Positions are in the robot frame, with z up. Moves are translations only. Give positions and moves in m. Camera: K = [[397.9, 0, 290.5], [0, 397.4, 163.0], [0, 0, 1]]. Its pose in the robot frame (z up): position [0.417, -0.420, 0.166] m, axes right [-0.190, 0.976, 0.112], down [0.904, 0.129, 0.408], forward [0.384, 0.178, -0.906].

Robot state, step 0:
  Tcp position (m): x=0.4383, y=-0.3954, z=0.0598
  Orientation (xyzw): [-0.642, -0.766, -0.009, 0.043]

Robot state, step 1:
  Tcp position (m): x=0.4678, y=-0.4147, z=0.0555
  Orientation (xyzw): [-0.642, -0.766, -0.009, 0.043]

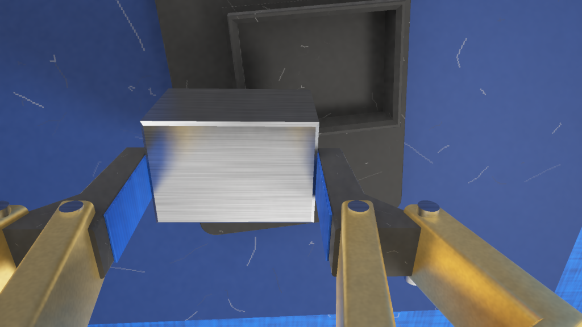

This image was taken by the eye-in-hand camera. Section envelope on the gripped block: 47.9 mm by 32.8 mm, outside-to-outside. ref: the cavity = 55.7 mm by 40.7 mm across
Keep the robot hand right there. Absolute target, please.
x=0.4678, y=-0.4147, z=0.0555
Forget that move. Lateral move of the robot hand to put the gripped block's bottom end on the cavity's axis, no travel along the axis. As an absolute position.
x=0.4442, y=-0.3892, z=0.0555
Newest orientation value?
[-0.642, -0.766, -0.009, 0.043]
